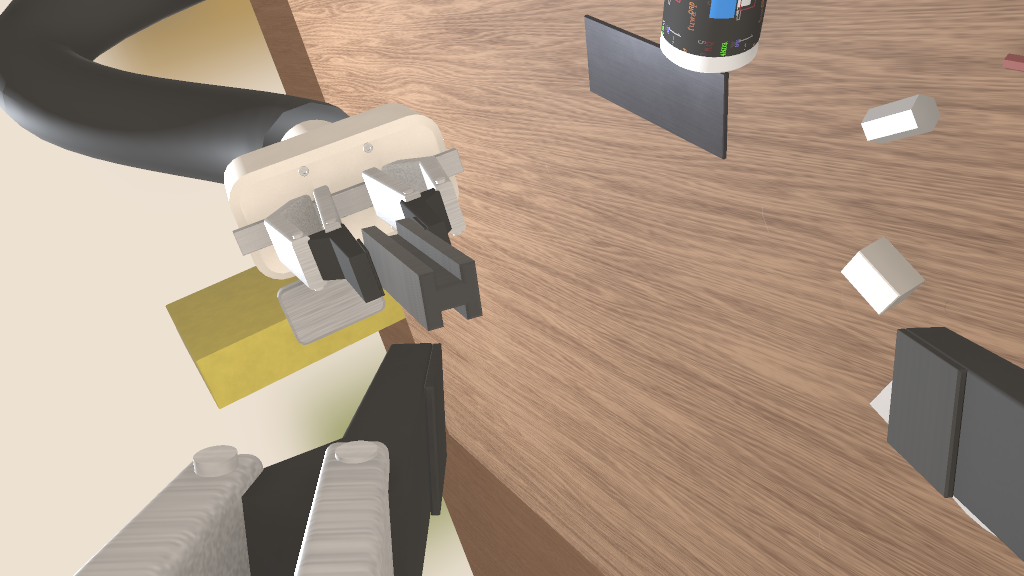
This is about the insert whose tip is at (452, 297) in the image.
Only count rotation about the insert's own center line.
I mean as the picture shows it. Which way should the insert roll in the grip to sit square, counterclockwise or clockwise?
Counterclockwise

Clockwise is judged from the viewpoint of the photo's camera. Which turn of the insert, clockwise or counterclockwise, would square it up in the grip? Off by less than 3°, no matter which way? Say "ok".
Counterclockwise

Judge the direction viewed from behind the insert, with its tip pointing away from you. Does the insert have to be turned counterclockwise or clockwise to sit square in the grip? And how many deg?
9° clockwise

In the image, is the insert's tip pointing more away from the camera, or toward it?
Toward
